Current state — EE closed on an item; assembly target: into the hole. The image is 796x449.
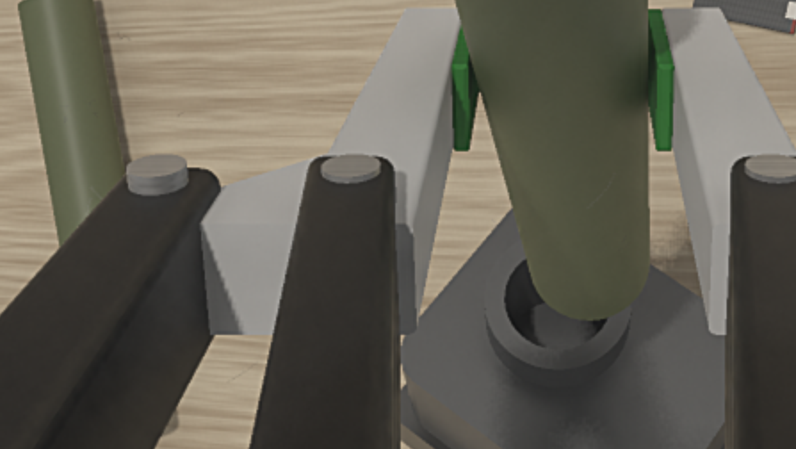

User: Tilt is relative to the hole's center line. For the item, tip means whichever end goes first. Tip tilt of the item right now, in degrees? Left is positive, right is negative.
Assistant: -4°
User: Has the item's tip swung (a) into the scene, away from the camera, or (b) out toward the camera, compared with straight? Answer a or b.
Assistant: a
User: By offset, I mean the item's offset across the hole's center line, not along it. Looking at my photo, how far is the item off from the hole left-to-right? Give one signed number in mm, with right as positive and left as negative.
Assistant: +5.0 mm
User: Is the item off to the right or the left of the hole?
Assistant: It's off to the right.
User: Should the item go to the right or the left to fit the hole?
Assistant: It should go to the left.
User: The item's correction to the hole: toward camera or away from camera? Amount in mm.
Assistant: Away from camera, 5.7 mm.
